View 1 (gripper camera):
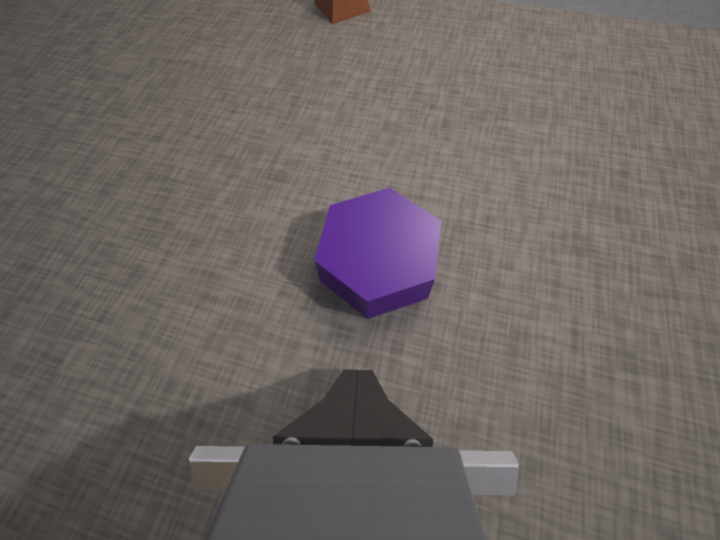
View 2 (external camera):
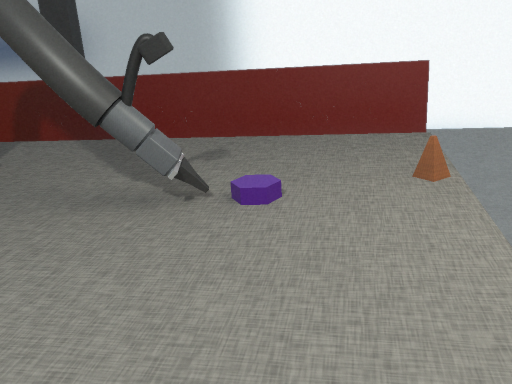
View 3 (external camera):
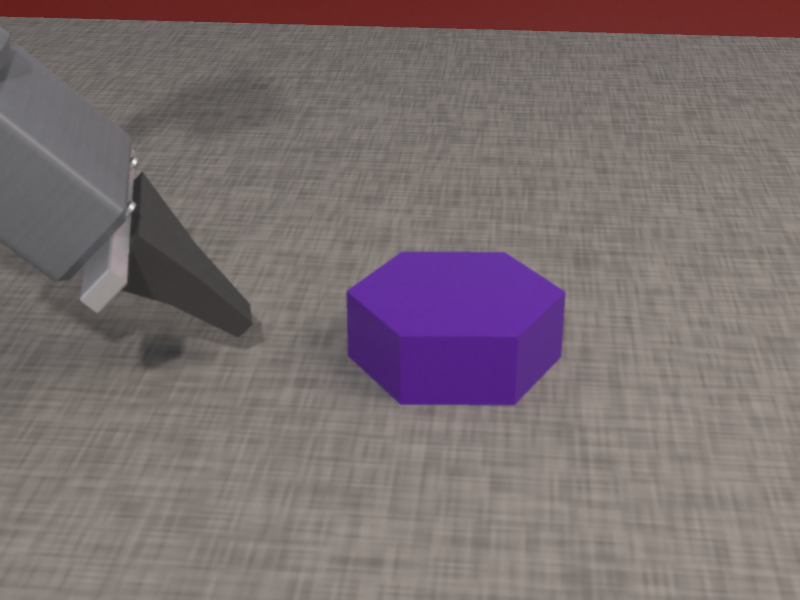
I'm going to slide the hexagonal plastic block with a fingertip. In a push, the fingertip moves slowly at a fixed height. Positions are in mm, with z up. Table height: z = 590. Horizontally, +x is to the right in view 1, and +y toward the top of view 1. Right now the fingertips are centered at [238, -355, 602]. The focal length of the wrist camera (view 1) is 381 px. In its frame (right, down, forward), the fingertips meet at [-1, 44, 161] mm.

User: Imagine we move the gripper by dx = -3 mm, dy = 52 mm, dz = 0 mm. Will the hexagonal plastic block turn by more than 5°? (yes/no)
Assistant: yes

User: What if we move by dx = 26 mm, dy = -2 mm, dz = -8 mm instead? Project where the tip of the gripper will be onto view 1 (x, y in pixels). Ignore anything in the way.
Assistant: [417, 383]
